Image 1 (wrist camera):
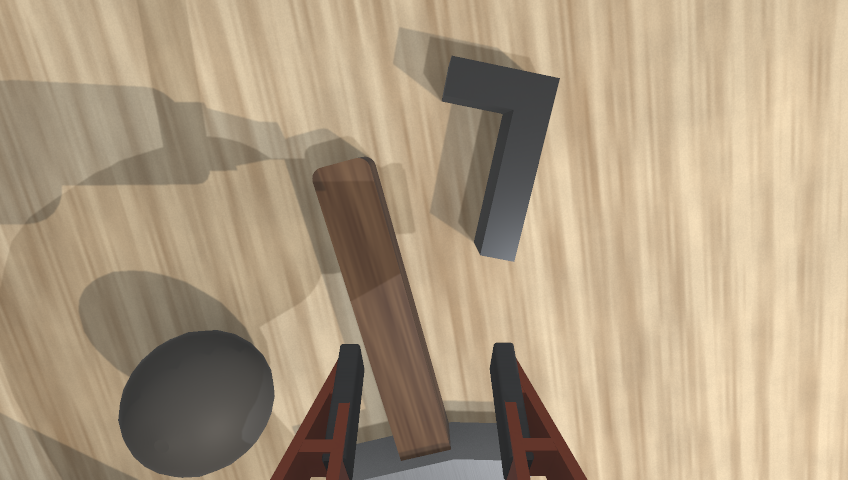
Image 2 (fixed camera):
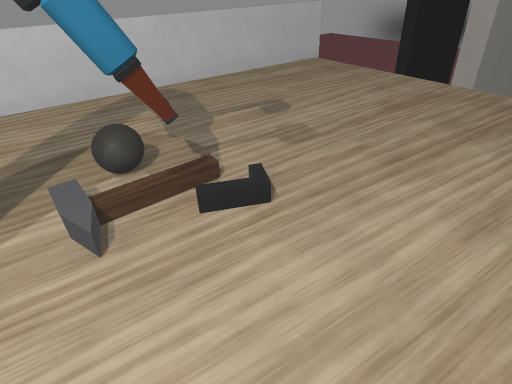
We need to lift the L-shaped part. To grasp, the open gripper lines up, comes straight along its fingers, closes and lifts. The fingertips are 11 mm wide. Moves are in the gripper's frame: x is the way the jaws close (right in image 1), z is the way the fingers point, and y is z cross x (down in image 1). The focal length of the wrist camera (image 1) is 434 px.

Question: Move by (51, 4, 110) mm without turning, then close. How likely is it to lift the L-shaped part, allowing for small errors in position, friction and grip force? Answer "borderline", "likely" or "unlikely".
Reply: unlikely

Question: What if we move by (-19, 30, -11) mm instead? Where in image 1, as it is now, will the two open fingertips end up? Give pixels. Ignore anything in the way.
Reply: (308, 441) and (425, 440)

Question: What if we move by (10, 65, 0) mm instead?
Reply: (405, 450) and (501, 449)

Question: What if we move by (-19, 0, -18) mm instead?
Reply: (281, 417) and (425, 416)

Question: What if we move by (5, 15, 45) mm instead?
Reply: (390, 276) and (486, 275)

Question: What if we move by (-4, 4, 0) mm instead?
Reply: (351, 363) and (477, 362)

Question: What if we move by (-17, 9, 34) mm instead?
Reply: (327, 288) and (430, 287)

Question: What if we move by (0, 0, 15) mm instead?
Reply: (367, 314) and (485, 313)
